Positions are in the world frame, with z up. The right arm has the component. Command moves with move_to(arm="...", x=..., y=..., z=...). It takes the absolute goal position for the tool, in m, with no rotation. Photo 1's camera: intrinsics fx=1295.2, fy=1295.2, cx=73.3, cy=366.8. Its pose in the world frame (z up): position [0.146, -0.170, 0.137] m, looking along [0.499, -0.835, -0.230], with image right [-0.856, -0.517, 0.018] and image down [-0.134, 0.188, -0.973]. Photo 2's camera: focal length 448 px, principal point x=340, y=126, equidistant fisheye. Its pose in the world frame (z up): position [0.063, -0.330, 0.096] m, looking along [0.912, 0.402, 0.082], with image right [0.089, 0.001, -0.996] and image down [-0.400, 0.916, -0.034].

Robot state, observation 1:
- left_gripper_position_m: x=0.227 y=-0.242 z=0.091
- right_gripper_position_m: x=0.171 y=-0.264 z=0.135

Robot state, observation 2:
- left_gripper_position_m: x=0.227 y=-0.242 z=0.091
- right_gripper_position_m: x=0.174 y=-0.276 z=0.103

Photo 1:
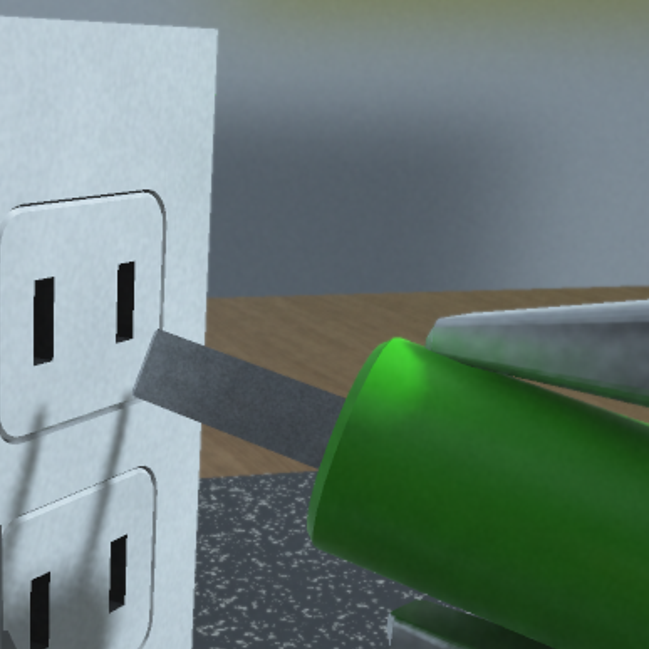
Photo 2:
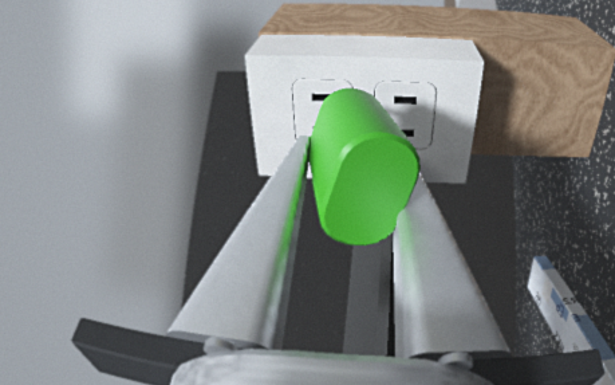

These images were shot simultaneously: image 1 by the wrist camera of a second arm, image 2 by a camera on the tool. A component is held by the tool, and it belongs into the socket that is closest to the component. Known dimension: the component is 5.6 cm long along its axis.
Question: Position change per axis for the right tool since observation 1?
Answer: x=0.003 y=-0.012 z=-0.032

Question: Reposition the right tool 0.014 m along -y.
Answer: move_to(arm="right", x=0.174, y=-0.290, z=0.103)

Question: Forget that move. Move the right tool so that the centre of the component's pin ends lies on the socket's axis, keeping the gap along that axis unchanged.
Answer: move_to(arm="right", x=0.174, y=-0.272, z=0.108)
